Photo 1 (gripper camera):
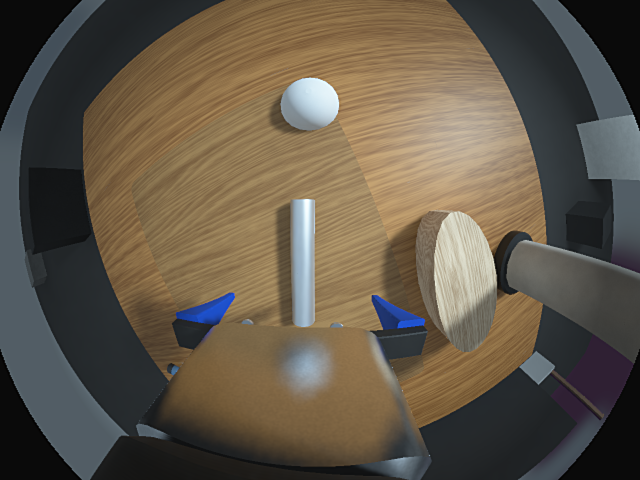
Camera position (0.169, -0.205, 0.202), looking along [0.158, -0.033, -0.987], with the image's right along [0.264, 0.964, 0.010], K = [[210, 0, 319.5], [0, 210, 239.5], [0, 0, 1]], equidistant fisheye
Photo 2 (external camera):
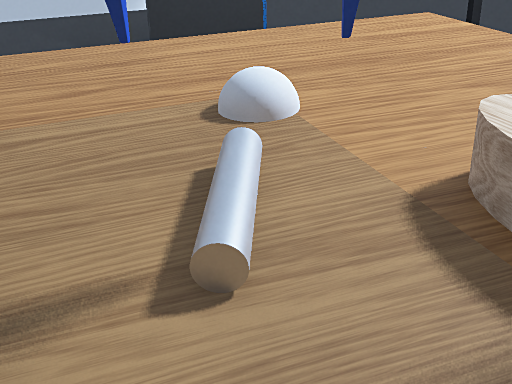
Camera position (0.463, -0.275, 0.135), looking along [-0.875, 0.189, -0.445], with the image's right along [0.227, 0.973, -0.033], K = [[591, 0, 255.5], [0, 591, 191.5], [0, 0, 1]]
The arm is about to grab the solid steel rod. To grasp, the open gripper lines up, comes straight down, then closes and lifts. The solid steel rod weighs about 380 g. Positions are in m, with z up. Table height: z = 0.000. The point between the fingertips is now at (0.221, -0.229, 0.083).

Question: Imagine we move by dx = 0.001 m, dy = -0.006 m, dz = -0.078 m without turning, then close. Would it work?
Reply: Yes

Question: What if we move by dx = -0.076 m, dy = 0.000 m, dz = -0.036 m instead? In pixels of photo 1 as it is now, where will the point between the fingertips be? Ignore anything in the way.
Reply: (277, 183)

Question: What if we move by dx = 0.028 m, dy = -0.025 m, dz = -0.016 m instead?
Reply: (282, 328)

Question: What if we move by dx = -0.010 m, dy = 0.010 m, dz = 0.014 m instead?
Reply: (311, 288)

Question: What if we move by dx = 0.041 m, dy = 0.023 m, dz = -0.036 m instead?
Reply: (345, 315)
